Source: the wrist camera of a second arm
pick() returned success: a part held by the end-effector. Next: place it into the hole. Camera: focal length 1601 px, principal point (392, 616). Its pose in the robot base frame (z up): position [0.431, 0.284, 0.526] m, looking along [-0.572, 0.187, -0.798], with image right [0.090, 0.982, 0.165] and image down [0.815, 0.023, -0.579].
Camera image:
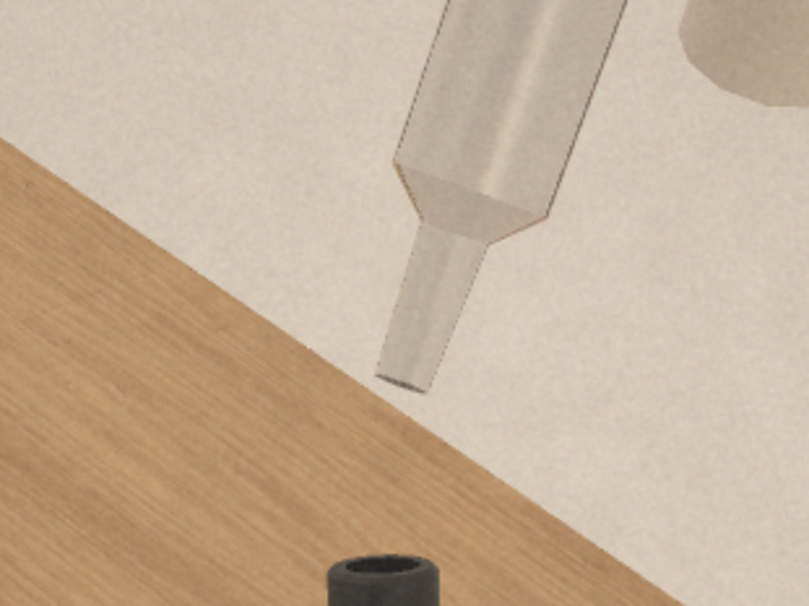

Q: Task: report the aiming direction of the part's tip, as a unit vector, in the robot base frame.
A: [0.57, -0.26, -0.78]

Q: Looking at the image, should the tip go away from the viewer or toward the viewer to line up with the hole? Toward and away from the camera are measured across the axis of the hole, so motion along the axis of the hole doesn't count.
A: toward

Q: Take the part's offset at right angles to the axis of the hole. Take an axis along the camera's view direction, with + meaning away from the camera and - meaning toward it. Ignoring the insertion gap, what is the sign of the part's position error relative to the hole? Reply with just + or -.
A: +

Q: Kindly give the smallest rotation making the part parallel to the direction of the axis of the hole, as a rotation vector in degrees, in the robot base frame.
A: [16, -4, 13]

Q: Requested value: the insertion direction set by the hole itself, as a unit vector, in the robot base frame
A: [0.65, 0.10, -0.75]

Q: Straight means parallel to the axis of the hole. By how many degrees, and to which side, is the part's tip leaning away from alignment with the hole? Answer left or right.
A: 22 degrees, left
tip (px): (401, 384)
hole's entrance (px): (382, 565)
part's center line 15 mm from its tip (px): (475, 175)
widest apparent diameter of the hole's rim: 75 px
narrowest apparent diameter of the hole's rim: 16 px
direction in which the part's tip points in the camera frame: [-0.33, 0.91, 0.24]
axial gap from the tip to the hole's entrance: 12.3 mm
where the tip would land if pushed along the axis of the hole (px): (407, 555)
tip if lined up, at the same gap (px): (375, 389)
